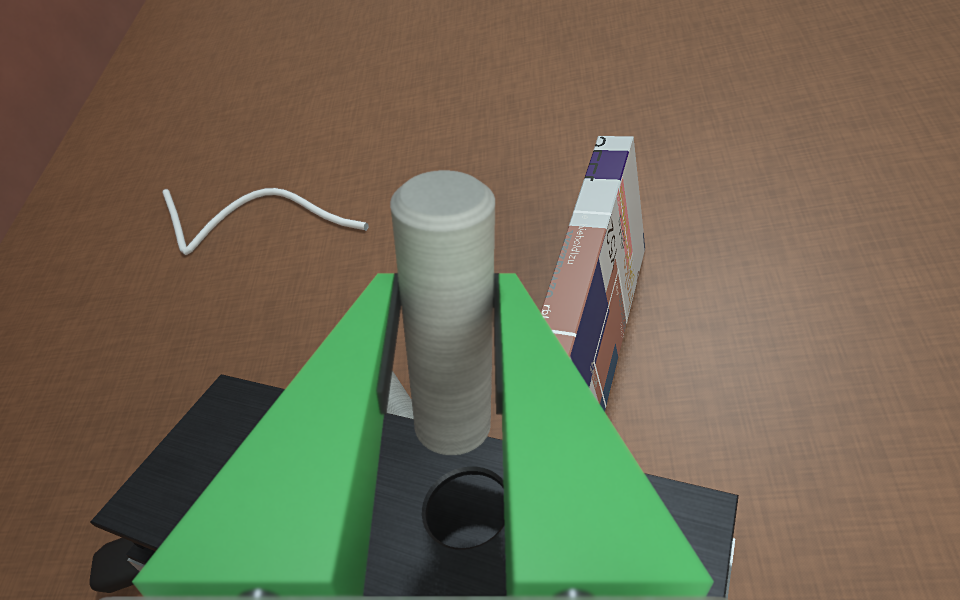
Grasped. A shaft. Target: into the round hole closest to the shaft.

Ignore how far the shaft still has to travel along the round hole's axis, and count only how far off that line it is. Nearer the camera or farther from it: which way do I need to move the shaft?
Nearer the camera.
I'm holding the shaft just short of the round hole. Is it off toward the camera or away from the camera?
It's off away from the camera.
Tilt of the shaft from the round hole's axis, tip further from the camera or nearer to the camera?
further
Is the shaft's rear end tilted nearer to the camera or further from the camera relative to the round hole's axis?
nearer
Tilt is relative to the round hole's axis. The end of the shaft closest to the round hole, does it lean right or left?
It leans left.
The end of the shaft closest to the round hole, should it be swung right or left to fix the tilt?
It should be swung right.
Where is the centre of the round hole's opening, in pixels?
[466, 505]
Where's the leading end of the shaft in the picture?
[452, 427]
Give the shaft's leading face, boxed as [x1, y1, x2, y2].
[422, 403, 482, 453]
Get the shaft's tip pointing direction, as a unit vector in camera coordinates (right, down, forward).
[0.00, 0.75, 0.66]
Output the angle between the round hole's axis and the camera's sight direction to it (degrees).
33
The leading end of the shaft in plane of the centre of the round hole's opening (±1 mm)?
no
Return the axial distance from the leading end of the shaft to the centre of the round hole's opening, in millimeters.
27.4
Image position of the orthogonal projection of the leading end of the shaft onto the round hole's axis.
[445, 448]
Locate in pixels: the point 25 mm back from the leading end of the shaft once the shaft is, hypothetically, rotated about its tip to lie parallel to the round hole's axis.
[430, 362]
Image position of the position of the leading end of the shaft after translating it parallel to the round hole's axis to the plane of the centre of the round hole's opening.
[472, 485]
